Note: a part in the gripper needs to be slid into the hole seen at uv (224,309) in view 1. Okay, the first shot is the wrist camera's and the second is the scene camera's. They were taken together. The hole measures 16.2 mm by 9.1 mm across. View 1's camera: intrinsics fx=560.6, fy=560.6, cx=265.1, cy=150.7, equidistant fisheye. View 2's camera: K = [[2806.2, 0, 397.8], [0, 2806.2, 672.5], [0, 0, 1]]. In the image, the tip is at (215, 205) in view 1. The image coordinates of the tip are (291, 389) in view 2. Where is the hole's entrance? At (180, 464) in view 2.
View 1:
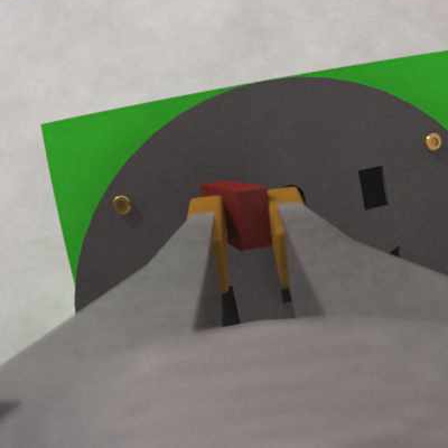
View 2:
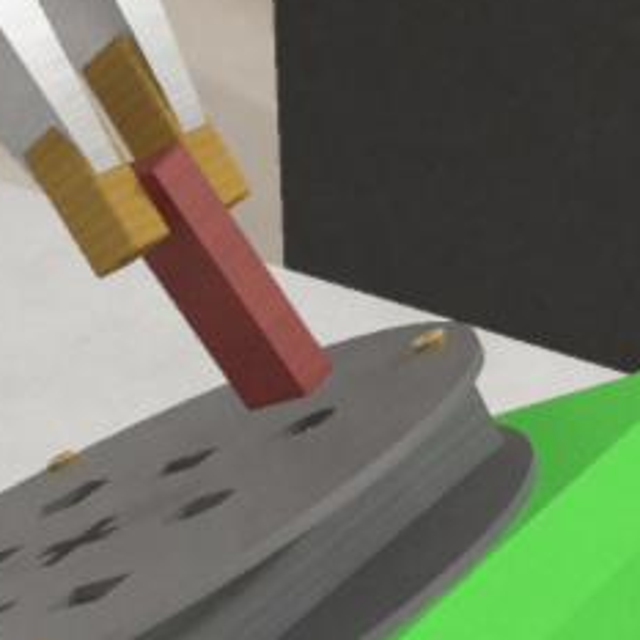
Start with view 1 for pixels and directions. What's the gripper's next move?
Swing the part's rear end 10° to the left and 2° toward the bottom of the picture, pivoting on its tip. Turn it 4° anticlockwise, as seen from its rear end. Shift the part 3 mm to the right and 39 mm toward the bottom of the picture. Then guide it straight in.
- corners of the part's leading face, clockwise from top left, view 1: (201, 185), (224, 182), (229, 225), (206, 228)
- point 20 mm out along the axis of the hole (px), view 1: (228, 326)
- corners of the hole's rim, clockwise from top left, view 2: (138, 483), (166, 462), (223, 444), (195, 466)
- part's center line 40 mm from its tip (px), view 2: (165, 206)
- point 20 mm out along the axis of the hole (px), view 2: (131, 371)
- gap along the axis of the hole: 8 mm
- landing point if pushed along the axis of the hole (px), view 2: (312, 429)
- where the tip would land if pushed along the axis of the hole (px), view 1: (214, 202)
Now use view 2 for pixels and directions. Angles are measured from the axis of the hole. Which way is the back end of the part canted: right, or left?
It's canted left.
